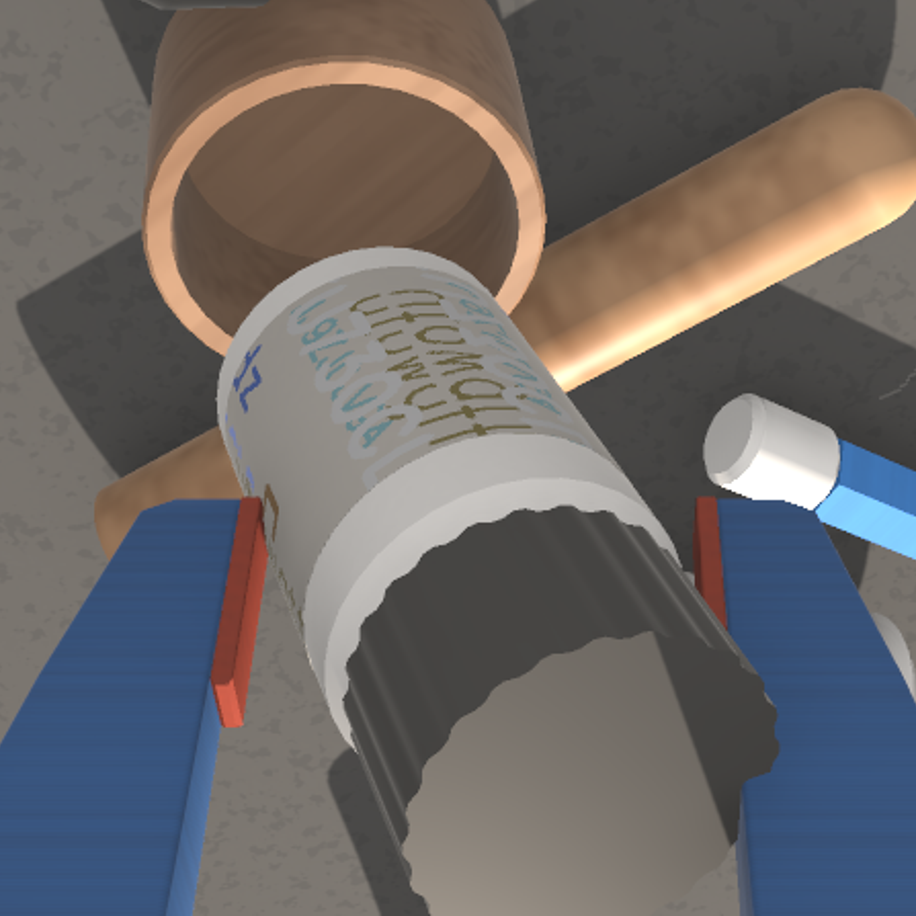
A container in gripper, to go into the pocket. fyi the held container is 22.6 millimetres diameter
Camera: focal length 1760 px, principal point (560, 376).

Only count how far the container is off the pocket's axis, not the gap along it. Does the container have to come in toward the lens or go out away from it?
out
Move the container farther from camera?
Yes
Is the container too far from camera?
No
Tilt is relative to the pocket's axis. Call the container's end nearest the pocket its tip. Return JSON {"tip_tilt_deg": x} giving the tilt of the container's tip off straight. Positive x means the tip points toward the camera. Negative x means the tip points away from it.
{"tip_tilt_deg": -9.2}
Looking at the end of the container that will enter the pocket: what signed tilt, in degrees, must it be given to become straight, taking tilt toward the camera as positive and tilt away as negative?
9.2°
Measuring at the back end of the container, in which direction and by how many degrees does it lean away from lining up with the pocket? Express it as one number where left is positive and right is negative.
-12.9°
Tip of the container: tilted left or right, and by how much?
Left by 12.9°
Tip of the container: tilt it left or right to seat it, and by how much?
Right by 12.9°
